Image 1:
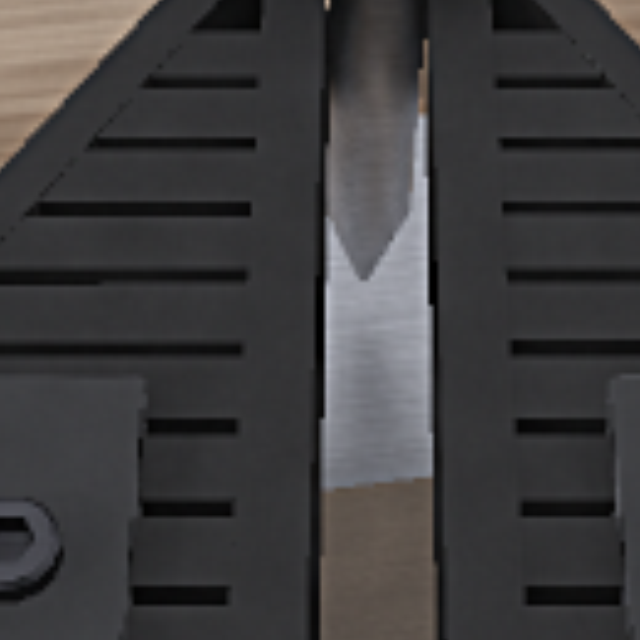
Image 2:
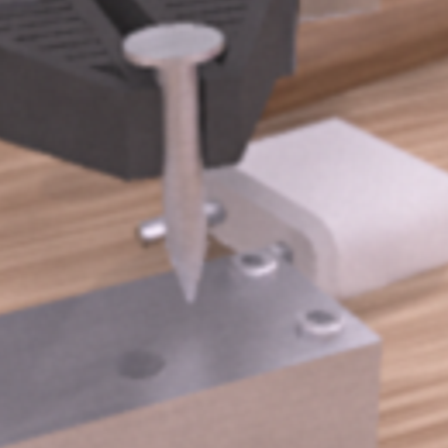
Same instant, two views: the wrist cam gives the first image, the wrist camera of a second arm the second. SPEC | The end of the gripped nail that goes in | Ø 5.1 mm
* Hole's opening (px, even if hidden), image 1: (506, 207)
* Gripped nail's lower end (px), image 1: (363, 276)
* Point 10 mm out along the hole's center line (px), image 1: (513, 105)
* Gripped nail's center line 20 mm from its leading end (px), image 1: (374, 63)
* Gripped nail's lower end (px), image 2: (190, 300)
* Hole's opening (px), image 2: (138, 364)
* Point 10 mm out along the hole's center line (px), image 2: (135, 291)
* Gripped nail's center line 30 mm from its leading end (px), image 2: (174, 72)
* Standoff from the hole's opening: 3 mm
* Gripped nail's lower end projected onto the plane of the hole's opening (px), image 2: (190, 320)
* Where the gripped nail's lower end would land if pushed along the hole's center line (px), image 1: (363, 304)
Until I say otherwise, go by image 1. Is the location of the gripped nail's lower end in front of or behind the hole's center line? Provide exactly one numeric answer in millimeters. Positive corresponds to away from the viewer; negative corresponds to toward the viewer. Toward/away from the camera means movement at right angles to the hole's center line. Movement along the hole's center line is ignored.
-8
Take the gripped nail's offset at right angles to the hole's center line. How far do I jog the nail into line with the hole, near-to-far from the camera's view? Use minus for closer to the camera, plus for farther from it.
+8 mm
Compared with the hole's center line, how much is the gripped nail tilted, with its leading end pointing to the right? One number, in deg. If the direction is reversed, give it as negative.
-2
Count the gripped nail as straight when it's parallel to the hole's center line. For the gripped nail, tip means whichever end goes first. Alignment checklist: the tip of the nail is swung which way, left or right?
left
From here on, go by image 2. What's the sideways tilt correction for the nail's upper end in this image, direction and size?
Right, 3°
